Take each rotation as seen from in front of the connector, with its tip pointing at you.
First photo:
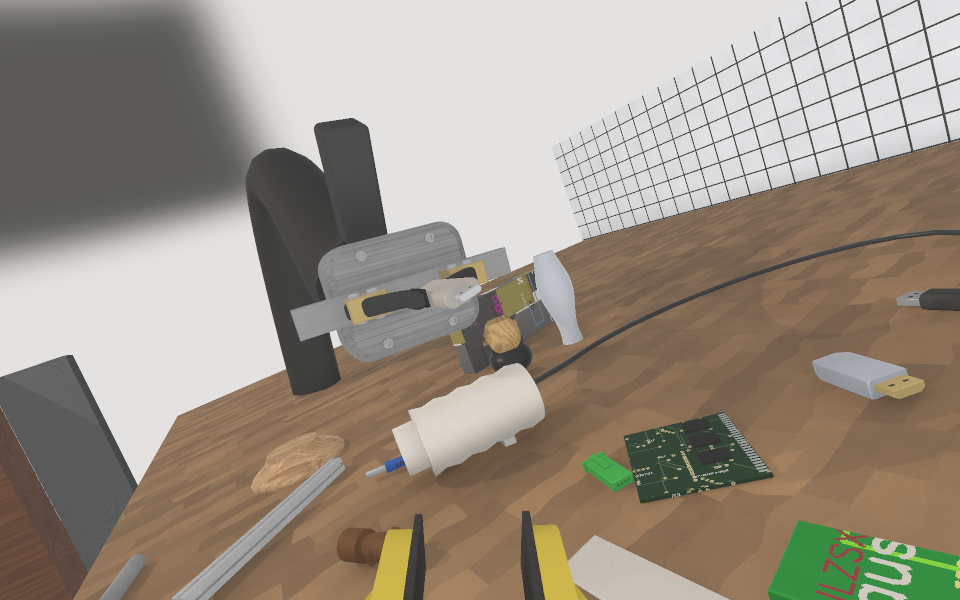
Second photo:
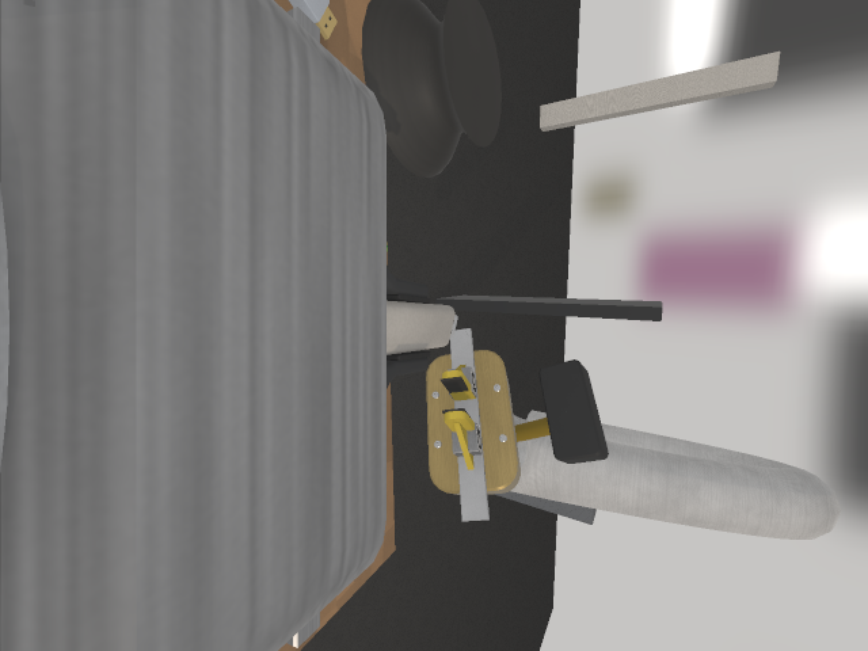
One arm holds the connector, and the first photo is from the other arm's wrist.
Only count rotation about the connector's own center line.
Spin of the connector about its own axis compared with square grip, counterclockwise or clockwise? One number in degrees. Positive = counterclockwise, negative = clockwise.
+15
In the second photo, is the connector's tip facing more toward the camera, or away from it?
away
